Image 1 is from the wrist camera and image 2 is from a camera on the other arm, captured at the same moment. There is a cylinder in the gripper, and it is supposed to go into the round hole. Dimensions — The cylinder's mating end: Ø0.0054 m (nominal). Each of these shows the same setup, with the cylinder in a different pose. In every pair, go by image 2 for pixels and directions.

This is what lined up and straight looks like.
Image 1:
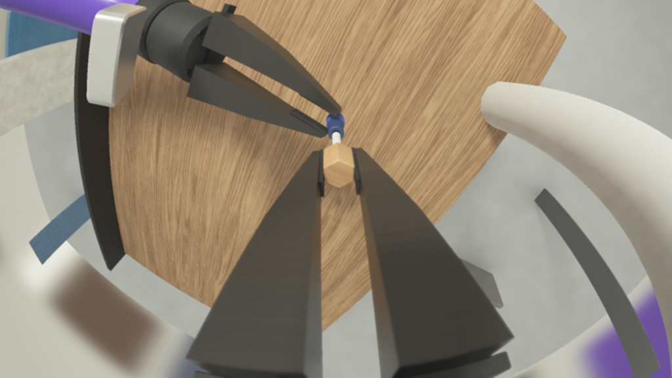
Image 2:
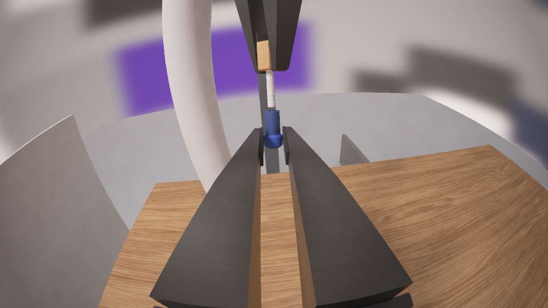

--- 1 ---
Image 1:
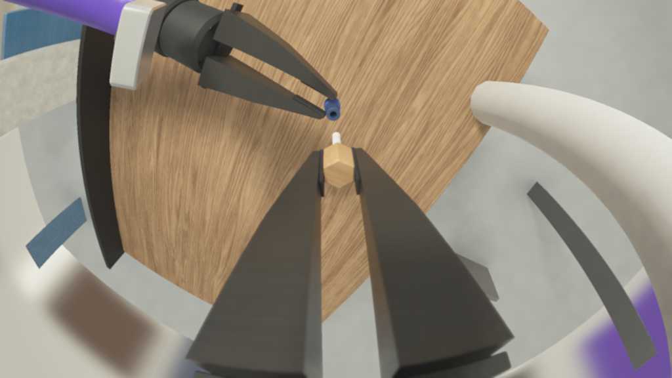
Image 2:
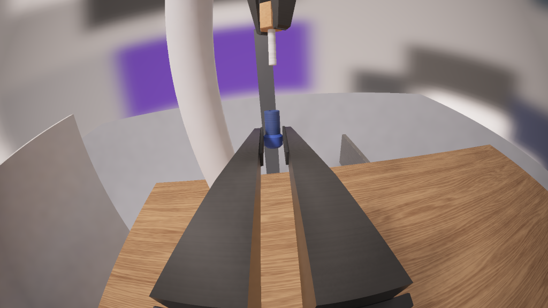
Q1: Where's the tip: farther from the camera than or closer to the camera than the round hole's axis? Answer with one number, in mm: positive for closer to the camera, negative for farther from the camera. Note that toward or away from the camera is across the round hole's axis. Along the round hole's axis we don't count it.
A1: -2

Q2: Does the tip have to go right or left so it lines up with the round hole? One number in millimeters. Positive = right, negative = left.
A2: -2
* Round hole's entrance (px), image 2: (271, 110)
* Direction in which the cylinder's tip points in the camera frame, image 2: [0.03, 0.95, 0.32]
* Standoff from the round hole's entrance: 33 mm

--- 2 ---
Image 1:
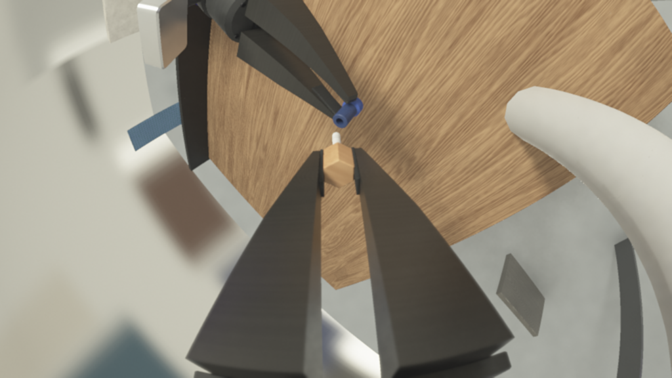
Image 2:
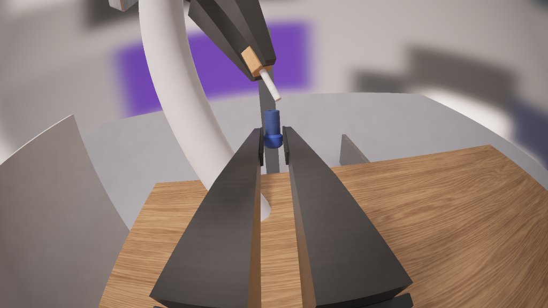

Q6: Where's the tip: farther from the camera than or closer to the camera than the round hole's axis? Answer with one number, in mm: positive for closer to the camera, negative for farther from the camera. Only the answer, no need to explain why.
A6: -4

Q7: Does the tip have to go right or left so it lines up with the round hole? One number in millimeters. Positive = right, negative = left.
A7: -5
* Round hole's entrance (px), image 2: (271, 110)
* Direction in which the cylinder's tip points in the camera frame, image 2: [0.46, 0.89, -0.04]
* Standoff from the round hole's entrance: 8 mm

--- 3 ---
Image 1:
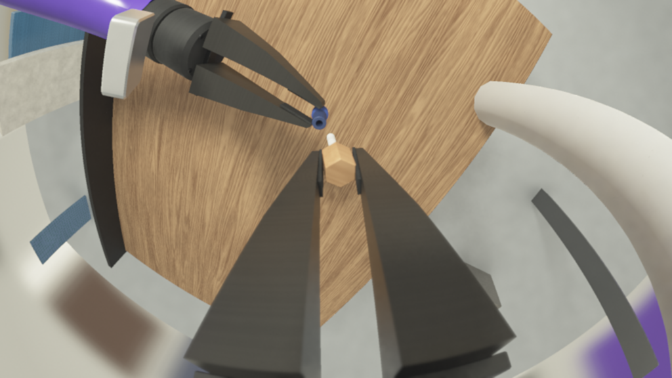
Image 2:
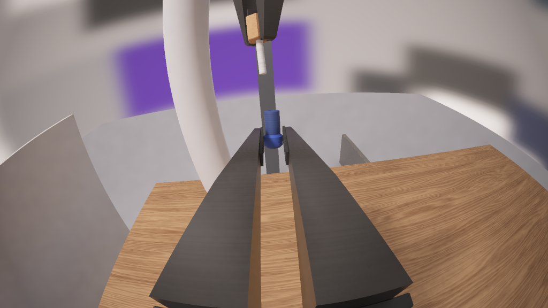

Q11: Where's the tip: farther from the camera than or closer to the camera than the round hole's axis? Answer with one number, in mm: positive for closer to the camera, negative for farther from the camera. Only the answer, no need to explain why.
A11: -7

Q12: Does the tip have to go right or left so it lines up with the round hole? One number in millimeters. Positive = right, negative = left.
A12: +5
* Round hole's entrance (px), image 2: (271, 110)
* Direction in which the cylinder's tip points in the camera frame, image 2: [0.11, 0.97, 0.22]
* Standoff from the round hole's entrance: 28 mm
